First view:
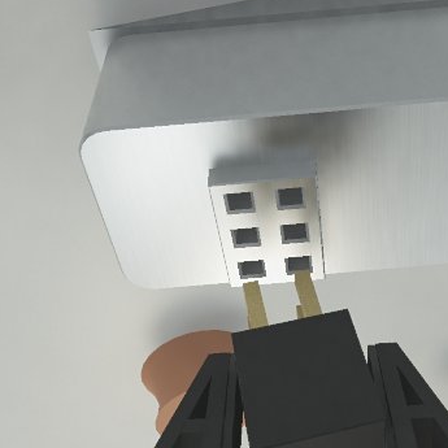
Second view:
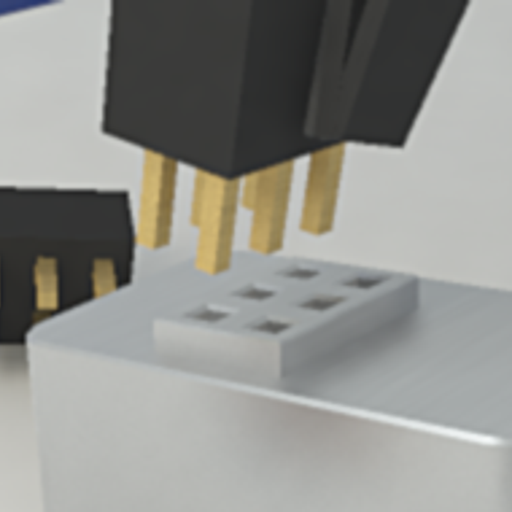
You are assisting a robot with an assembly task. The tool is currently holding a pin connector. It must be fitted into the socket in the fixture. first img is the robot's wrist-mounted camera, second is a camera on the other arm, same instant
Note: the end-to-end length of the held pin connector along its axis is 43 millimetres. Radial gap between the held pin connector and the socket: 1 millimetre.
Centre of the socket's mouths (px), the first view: (270,235)
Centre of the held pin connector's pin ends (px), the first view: (279,314)
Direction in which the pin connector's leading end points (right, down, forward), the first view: [-0.23, -0.60, 0.77]
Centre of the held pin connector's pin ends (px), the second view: (235,236)
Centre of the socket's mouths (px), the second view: (287,296)
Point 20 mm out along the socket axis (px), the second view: (284,171)
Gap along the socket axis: 13.4 mm
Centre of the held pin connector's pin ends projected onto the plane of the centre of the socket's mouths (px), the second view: (238,321)
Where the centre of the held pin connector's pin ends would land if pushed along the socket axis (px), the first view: (278,270)
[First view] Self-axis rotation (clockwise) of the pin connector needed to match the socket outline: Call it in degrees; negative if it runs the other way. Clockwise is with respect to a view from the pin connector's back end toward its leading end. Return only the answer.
-3
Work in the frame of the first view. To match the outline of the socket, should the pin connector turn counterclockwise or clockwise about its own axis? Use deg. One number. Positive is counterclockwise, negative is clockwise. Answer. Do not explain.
3
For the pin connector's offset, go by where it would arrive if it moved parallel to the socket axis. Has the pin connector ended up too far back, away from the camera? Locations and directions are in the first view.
Yes
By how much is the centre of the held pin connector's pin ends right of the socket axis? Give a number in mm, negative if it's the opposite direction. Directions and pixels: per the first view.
1.7
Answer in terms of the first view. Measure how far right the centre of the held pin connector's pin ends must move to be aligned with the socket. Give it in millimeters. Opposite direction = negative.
-1.7
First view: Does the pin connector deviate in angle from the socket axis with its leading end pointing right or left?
Left
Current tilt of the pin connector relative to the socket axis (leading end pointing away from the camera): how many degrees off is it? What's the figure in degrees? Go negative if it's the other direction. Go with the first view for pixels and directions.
2
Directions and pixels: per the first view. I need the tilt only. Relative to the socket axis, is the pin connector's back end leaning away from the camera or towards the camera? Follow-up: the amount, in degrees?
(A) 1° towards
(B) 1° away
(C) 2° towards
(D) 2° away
C
